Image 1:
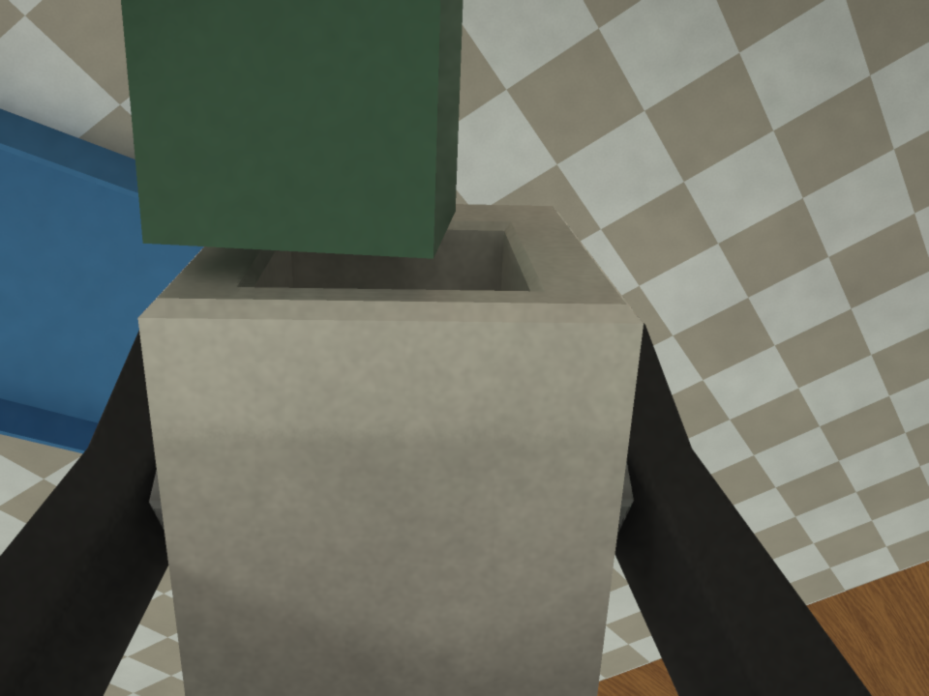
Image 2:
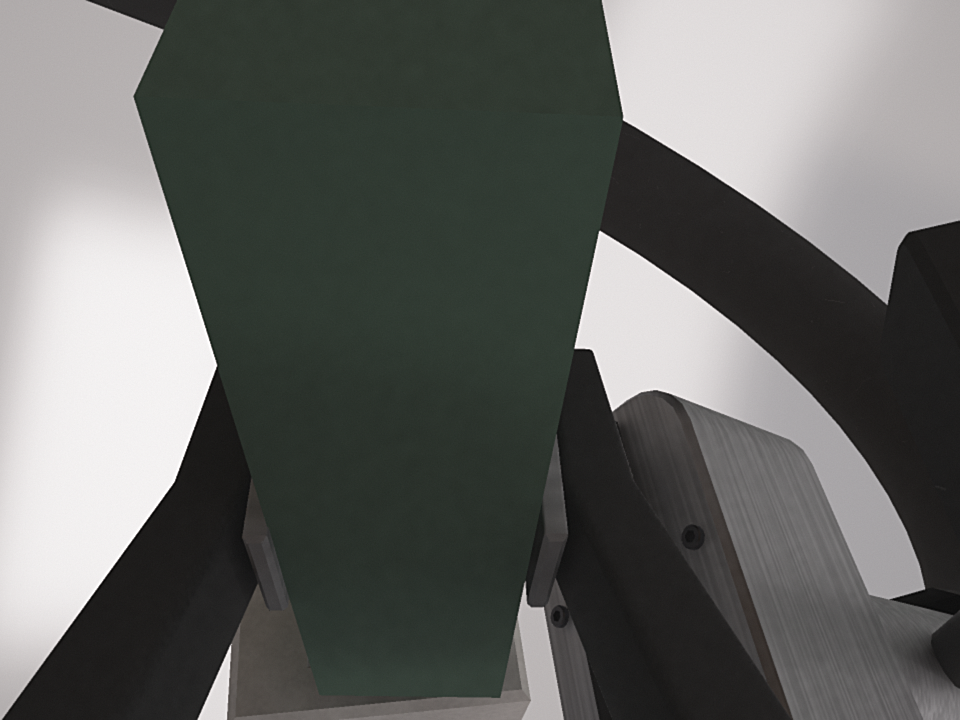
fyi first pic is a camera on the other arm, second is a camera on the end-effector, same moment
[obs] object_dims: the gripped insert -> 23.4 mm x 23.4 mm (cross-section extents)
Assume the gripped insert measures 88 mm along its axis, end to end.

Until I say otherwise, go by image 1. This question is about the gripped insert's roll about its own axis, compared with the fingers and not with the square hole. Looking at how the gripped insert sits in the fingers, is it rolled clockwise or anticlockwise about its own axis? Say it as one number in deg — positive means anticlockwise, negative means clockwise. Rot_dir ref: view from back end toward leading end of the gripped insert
-2.1
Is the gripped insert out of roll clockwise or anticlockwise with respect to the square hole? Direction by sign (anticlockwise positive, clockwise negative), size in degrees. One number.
-7.2
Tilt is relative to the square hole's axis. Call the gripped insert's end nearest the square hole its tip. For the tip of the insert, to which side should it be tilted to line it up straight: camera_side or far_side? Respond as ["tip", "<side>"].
["tip", "far_side"]
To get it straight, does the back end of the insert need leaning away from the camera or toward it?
Toward the camera
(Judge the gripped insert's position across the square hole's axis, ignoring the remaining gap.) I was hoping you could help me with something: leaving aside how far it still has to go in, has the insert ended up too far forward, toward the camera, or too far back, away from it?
forward
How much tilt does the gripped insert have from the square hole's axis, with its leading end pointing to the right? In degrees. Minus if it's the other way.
-0.7
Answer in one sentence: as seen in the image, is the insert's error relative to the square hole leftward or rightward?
Its error is leftward.
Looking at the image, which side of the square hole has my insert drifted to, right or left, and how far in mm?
Left, 7.1 mm
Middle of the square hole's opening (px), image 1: (395, 249)
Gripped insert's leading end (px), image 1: (321, 225)
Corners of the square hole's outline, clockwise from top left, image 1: (289, 219), (504, 223), (533, 288), (248, 284)
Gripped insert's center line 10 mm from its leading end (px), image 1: (319, 113)
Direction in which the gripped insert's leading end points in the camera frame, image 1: [-0.04, 0.95, 0.32]
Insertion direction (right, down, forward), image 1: [-0.03, 0.93, 0.37]
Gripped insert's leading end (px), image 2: (414, 609)
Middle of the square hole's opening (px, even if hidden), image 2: (396, 572)
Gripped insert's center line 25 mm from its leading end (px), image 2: (412, 522)
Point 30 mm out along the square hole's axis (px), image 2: (402, 462)
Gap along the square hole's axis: 2.7 mm
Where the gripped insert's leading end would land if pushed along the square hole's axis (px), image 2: (413, 617)
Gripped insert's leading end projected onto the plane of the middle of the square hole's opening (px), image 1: (321, 253)
